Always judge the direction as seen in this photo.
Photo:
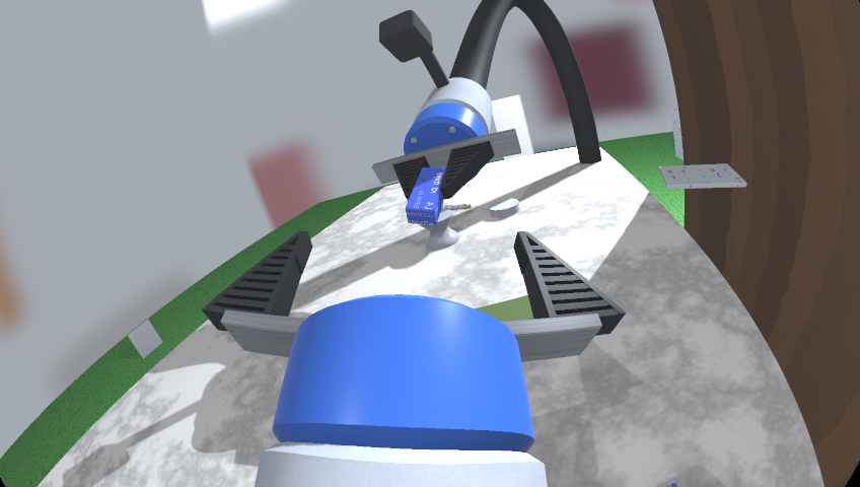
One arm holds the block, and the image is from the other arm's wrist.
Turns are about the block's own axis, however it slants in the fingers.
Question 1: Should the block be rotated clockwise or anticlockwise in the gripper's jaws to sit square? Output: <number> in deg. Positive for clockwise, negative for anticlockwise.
-18

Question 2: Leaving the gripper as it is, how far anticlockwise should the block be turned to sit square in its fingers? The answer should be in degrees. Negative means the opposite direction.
18

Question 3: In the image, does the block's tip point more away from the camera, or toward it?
toward
